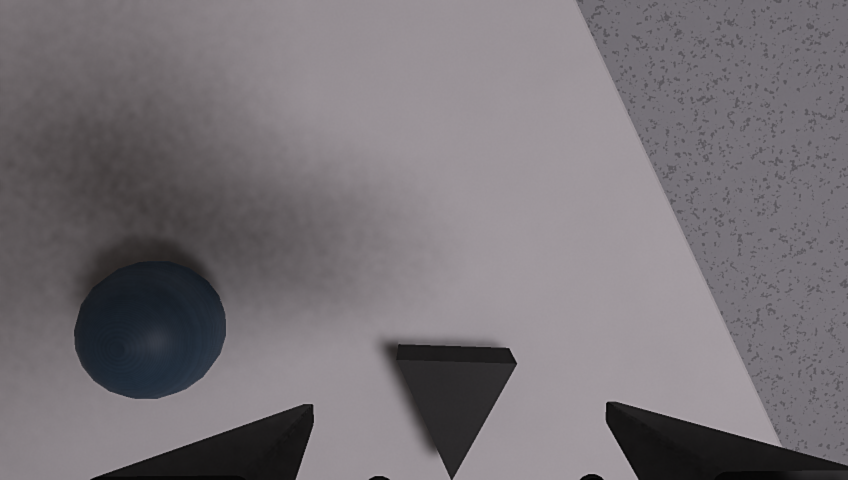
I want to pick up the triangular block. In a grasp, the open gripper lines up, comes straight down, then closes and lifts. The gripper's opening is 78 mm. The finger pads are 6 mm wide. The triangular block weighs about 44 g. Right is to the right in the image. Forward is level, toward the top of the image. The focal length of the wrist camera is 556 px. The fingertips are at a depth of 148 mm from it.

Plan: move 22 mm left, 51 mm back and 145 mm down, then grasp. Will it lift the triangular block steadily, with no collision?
No.

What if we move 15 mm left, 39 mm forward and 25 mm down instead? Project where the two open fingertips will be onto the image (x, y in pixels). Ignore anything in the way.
(276, 254) and (533, 253)

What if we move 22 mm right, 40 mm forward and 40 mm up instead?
(386, 299) and (802, 296)

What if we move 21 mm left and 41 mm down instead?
(276, 362) and (505, 361)

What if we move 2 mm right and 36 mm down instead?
(340, 368) and (576, 366)

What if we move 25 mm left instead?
(221, 413) and (513, 411)
